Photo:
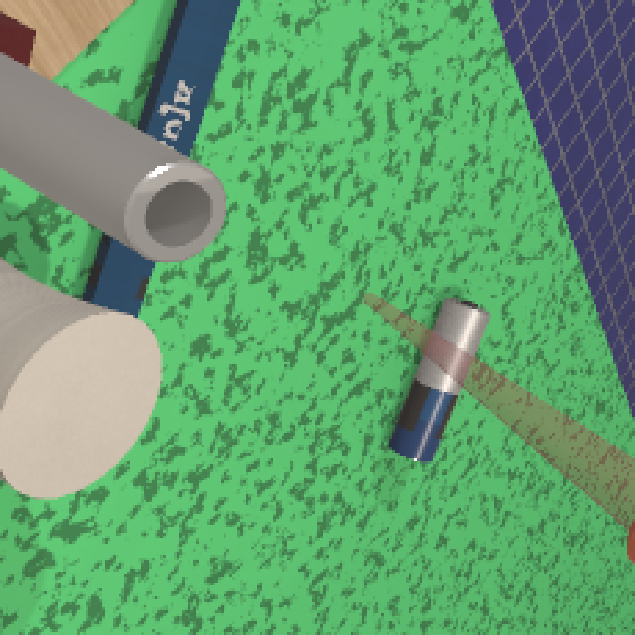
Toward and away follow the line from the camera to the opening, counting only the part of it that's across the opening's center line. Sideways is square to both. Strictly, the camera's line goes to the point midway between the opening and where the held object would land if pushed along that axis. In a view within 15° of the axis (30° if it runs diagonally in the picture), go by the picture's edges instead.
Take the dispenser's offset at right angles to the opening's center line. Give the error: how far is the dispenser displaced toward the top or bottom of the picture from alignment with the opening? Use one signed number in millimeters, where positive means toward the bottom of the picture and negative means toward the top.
-2.6 mm
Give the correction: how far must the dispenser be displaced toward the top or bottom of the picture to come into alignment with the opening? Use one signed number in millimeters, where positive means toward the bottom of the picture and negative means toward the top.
+2.6 mm
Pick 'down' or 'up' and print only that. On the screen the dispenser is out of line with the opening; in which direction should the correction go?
down
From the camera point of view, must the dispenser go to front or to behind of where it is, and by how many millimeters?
To behind, 1.9 mm
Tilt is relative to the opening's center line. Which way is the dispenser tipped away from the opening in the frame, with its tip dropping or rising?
rising
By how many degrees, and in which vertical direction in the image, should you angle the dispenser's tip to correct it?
5.8° down
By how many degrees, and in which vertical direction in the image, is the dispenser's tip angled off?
5.8° up
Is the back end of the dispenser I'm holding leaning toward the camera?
No.
